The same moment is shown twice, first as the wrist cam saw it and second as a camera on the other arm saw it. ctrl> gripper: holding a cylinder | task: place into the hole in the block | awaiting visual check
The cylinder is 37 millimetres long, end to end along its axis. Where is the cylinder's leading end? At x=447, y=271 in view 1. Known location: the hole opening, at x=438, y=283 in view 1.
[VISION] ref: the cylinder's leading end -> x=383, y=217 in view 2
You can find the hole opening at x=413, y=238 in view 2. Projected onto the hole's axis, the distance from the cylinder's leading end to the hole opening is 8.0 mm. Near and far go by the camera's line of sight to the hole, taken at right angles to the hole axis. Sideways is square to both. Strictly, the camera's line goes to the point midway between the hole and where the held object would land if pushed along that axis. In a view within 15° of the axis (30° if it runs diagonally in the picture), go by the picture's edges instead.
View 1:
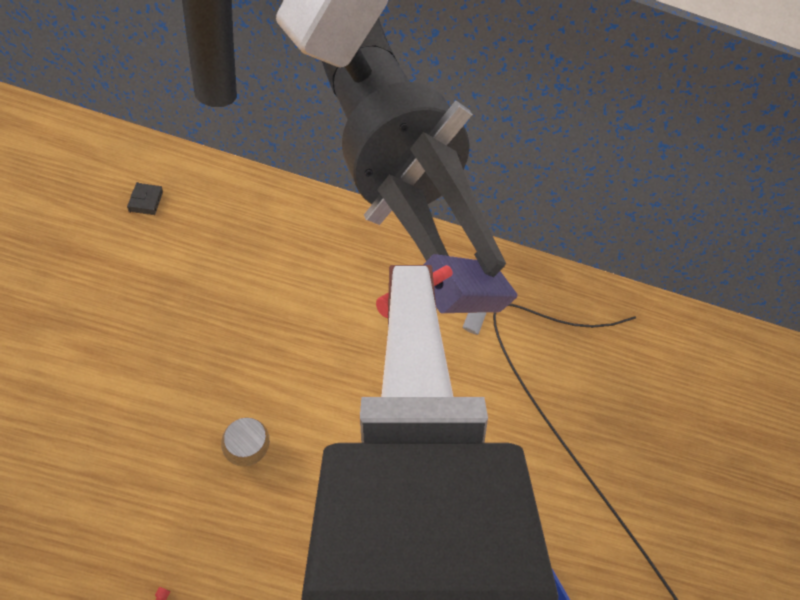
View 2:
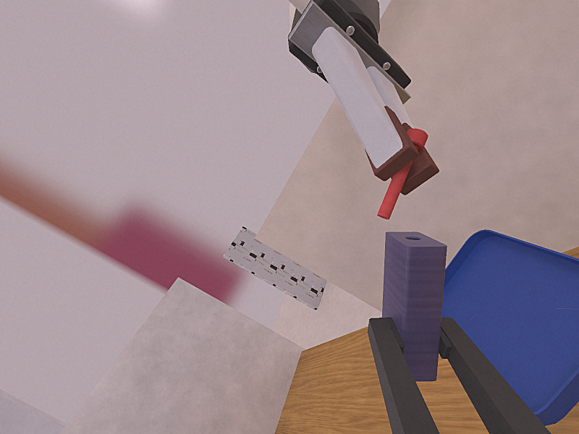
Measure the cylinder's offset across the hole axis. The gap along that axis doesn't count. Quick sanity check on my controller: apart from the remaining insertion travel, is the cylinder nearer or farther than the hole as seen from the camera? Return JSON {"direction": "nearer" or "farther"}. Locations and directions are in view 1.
{"direction": "nearer"}
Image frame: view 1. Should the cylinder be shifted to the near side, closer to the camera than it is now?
No
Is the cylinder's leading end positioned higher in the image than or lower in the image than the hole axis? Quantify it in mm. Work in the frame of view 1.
5.7 mm higher
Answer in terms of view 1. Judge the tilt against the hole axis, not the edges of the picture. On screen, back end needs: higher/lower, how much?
Higher, 25°
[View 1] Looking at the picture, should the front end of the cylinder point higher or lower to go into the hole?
lower
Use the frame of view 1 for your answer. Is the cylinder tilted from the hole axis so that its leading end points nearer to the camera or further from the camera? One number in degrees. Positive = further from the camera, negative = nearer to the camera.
-10
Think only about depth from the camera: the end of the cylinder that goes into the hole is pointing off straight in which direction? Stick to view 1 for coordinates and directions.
Toward the camera
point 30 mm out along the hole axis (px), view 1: x=394, y=281
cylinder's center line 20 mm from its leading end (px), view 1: x=414, y=290
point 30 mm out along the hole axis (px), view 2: x=417, y=159
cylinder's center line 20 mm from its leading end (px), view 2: x=401, y=171
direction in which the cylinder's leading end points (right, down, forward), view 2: [-0.40, 0.92, -0.07]
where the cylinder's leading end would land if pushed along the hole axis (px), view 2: x=382, y=236
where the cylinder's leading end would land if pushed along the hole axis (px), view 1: x=458, y=272
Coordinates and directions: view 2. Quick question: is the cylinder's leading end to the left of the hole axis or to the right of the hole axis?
left
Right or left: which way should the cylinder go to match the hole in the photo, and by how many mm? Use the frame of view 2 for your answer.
Right, 11.3 mm
